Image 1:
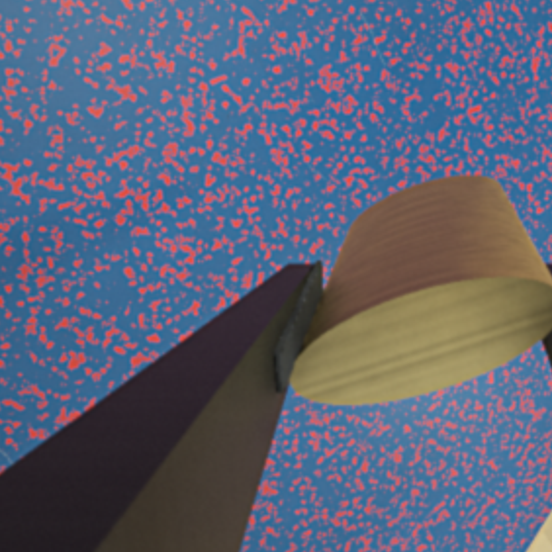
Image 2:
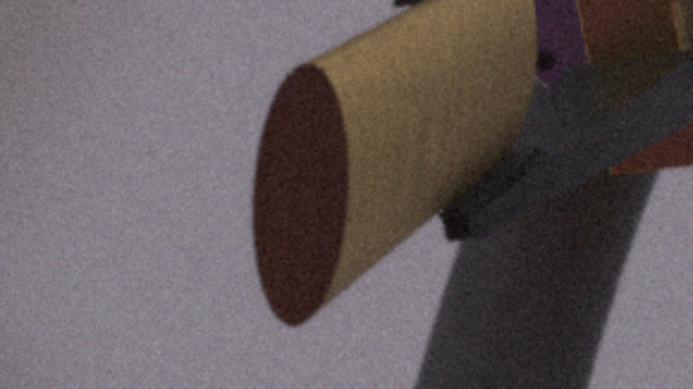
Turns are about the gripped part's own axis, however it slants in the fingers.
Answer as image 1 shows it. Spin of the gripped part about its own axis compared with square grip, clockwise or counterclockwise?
Counterclockwise

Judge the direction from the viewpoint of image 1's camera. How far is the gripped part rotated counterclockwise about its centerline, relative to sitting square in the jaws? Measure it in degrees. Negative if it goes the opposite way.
+19

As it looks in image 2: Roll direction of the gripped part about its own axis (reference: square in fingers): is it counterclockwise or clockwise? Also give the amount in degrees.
19 degrees clockwise
